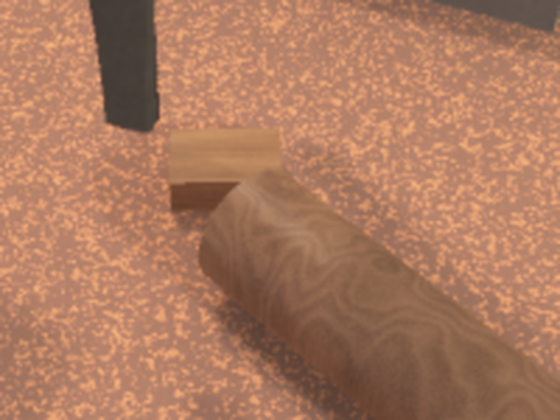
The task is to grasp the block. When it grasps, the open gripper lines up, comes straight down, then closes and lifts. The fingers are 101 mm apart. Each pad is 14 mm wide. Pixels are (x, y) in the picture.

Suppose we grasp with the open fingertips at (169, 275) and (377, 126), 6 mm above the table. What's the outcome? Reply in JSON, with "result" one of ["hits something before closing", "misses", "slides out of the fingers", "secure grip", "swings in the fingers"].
{"result": "slides out of the fingers"}
